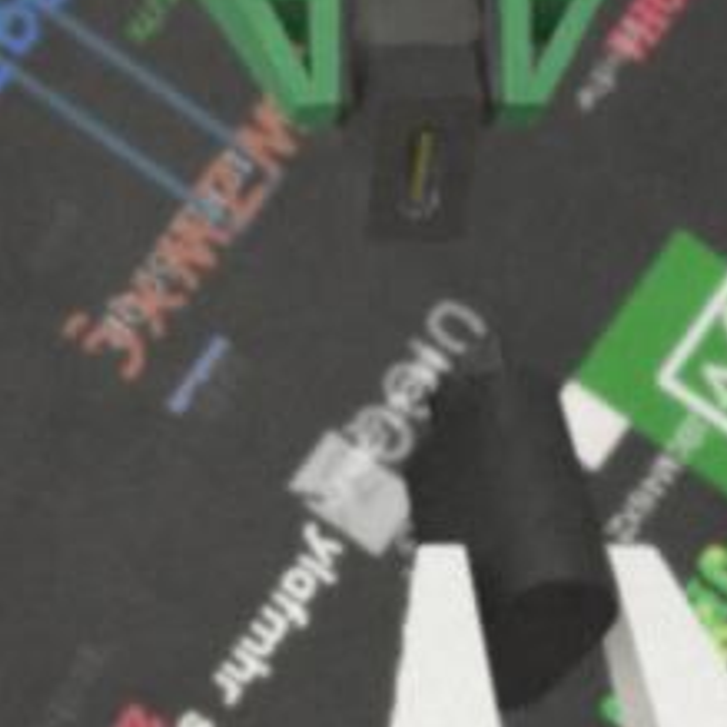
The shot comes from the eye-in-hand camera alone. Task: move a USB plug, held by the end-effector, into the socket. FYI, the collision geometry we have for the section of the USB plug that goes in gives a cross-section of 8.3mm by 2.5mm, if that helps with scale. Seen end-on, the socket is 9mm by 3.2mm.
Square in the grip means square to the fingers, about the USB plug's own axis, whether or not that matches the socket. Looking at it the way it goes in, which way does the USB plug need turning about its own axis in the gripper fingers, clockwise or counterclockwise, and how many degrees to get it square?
25° counterclockwise
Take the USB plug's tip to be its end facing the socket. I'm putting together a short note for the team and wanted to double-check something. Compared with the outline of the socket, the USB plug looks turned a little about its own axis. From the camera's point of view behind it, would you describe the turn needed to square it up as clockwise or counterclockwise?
Counterclockwise
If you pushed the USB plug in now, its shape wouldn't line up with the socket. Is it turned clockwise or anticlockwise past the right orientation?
It's turned clockwise past it.
